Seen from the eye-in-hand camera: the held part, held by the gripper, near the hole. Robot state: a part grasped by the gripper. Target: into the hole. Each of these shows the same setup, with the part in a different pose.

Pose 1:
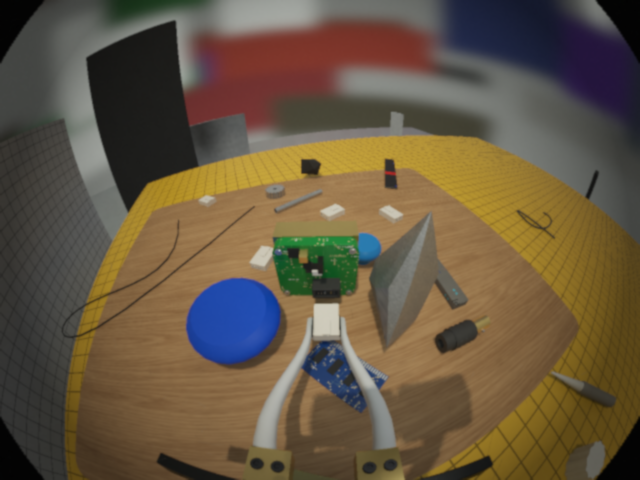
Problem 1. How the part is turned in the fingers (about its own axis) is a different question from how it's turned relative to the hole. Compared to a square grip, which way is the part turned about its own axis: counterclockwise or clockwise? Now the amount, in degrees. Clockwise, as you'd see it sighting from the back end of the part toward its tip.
0°
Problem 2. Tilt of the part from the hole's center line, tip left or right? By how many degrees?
0°
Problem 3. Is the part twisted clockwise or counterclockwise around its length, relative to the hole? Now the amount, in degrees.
0°
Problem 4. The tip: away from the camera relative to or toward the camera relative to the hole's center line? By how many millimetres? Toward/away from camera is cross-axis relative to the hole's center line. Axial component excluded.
0.0 mm
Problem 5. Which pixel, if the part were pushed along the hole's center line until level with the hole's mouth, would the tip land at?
[326, 294]
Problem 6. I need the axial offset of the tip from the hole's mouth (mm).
11.9 mm

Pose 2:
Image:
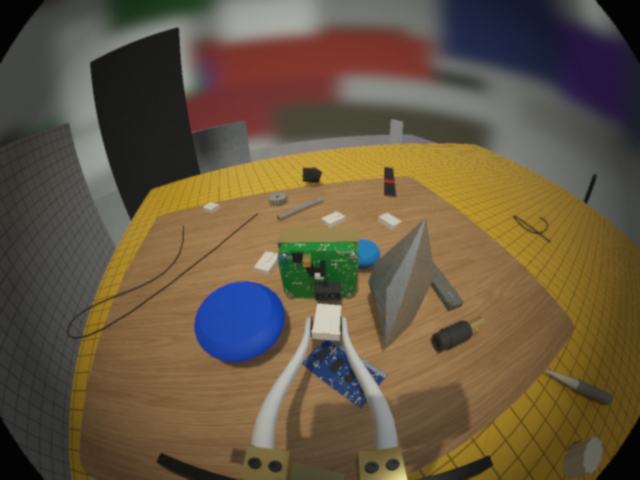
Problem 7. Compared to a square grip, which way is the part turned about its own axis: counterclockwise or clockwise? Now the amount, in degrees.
clockwise, 2°
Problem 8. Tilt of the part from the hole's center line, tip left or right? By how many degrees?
right, 5°
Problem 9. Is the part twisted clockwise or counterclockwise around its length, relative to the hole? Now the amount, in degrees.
clockwise, 2°
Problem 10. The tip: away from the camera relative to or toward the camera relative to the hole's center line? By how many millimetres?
toward, 7.8 mm
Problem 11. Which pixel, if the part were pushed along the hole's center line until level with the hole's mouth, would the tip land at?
[328, 290]
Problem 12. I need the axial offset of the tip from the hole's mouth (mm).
17.4 mm

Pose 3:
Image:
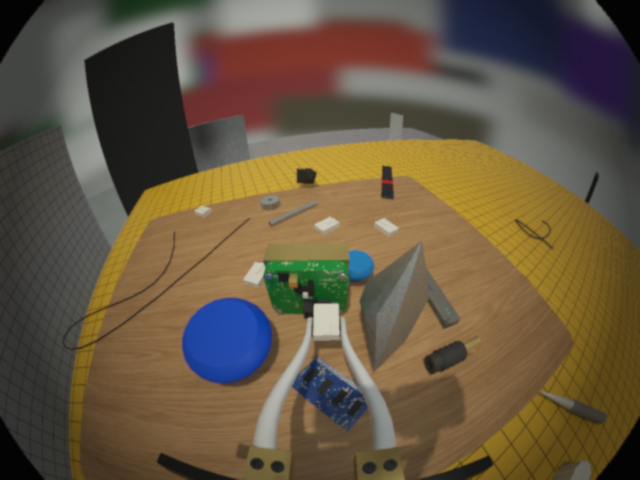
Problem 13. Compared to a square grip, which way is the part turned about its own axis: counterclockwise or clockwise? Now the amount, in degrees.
0°
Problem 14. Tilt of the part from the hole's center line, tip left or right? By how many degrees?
0°
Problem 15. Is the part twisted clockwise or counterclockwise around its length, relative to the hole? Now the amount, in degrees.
0°
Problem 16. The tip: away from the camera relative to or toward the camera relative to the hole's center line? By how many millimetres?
toward, 13.6 mm
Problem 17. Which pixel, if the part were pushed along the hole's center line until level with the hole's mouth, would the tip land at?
[326, 306]
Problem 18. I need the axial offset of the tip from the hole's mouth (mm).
0.2 mm

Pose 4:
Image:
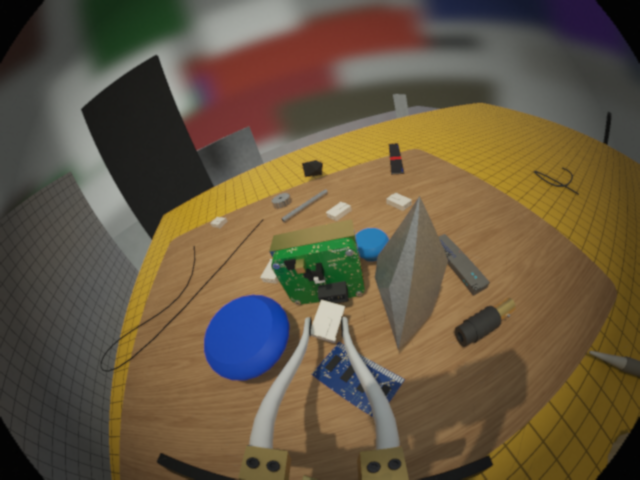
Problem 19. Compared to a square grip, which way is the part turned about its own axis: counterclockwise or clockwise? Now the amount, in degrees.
counterclockwise, 2°
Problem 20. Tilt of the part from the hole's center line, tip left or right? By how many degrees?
right, 18°
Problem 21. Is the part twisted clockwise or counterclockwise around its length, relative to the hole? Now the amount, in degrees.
clockwise, 13°
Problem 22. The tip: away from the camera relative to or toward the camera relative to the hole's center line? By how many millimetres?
toward, 1.9 mm
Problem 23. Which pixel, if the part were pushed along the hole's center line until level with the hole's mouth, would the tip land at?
[332, 298]
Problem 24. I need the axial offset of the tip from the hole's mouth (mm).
6.3 mm

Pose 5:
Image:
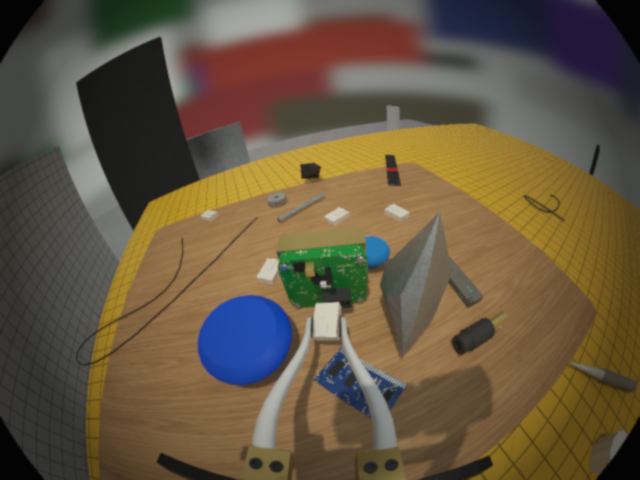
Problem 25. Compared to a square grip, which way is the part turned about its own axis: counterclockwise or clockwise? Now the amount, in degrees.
counterclockwise, 17°
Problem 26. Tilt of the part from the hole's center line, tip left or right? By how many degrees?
right, 8°
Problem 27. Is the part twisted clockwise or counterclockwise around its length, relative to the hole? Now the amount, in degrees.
counterclockwise, 11°
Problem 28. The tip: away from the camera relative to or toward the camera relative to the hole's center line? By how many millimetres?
toward, 3.5 mm
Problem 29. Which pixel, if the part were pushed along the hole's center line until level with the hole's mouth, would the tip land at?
[328, 302]
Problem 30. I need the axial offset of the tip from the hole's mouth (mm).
2.0 mm

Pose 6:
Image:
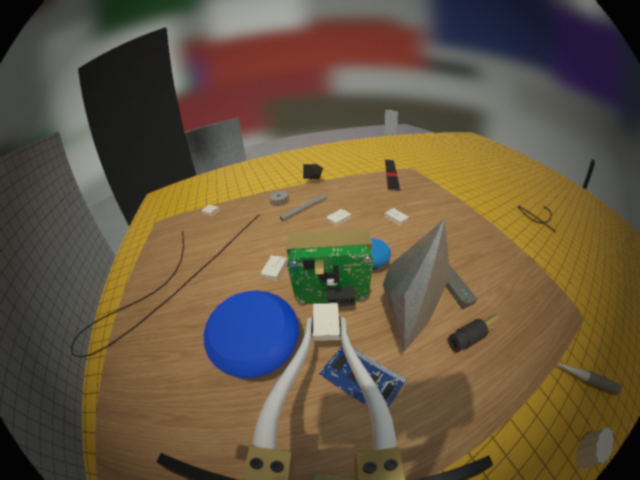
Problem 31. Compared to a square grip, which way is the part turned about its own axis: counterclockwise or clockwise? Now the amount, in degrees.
0°
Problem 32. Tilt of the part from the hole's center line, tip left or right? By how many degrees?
0°
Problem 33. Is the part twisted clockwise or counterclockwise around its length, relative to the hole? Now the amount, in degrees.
clockwise, 2°
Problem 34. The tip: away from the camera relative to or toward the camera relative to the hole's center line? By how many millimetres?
toward, 7.6 mm
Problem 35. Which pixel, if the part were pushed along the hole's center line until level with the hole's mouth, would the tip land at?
[325, 297]
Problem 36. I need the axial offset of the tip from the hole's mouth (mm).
8.2 mm

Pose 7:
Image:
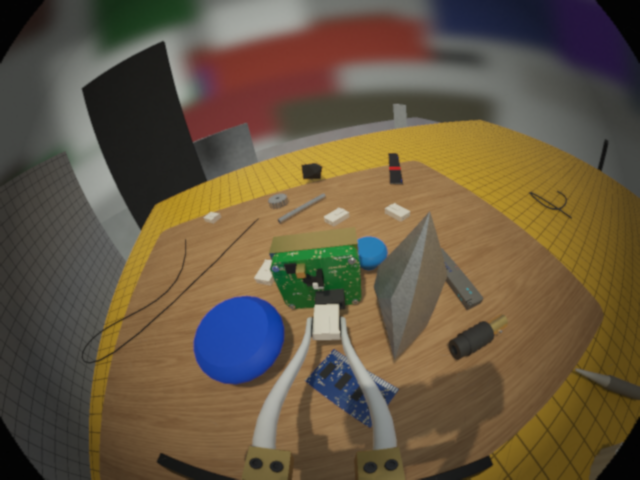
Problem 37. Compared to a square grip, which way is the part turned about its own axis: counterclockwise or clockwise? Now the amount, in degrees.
counterclockwise, 4°
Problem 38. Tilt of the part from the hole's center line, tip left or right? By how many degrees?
right, 2°
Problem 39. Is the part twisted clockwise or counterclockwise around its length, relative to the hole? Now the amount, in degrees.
clockwise, 3°
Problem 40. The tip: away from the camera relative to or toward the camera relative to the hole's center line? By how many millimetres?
away, 0.4 mm
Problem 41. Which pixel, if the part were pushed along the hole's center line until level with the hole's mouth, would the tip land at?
[327, 306]
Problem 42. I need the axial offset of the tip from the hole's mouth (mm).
0.7 mm
